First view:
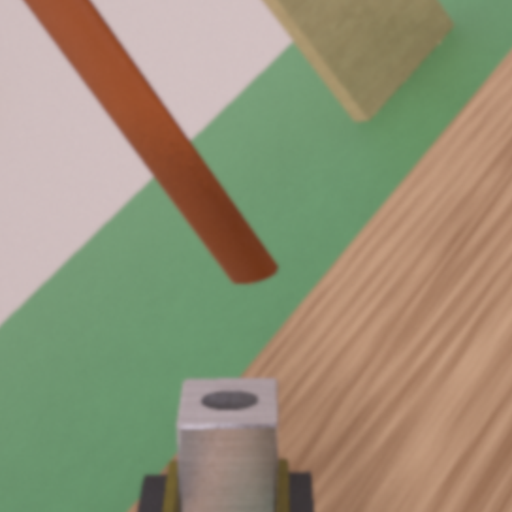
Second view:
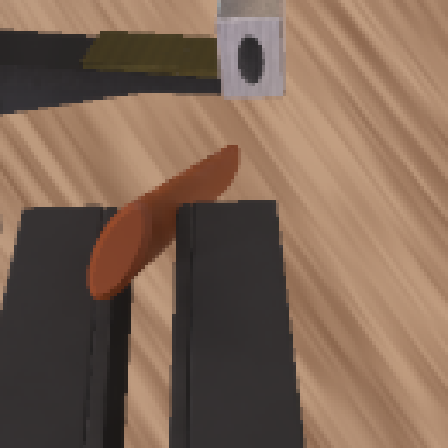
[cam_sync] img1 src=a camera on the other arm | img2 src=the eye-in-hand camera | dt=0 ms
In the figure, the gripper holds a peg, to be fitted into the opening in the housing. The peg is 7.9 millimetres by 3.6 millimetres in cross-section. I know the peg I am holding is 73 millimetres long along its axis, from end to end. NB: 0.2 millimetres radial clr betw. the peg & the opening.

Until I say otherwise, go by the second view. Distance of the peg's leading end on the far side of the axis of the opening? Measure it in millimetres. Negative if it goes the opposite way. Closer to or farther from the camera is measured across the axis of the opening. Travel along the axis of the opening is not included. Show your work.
The second view: tip at [222, 170], opening at [250, 60]
The first view: tip at [256, 276], opening at [229, 400]
Let g be the gap along the axis, d the offset away from the second view's camera, and s the offset to the right in the second view
s ≈ -2.8 mm
In the second view it looks 14.9 mm out along the axis: 0.52 g + 0.85 d + 0.01 s = 14.9
In the first view it looks 14.5 mm out along the axis: 0.75 g - 0.11 d + 0.65 s = 14.5
Solving: g = 22.3 mm, d = 3.9 mm
Answer: 3.9

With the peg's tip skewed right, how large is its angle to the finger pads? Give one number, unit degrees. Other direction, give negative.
2

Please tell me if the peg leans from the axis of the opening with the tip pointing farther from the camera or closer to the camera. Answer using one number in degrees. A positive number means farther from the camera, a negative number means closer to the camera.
32

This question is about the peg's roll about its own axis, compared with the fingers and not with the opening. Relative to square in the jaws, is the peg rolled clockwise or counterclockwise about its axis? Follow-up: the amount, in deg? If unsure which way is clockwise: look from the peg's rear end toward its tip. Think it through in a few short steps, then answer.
Across its tip, its midline runs from [214, 166] to [231, 175]
Square in the fingers, that would run from [213, 171] to [232, 170]
So it's rolled about 29° clockwise
Answer: Clockwise, 29 deg

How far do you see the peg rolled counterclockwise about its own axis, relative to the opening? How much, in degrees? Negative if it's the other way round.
-27

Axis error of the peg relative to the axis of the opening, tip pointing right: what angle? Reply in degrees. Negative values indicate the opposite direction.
5

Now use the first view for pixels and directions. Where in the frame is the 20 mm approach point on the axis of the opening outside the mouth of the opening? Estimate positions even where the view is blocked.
[229, 278]

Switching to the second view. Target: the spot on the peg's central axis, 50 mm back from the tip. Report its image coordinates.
[166, 214]

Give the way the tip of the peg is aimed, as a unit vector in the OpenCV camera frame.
[0.12, 0.00, 0.99]

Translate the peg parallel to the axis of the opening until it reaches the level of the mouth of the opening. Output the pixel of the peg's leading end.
[230, 81]

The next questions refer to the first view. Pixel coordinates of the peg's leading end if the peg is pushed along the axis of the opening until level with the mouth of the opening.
[254, 416]

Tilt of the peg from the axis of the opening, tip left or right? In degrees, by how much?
Right, 32 deg

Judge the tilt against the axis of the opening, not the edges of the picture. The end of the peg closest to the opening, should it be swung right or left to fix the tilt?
It should be swung left.
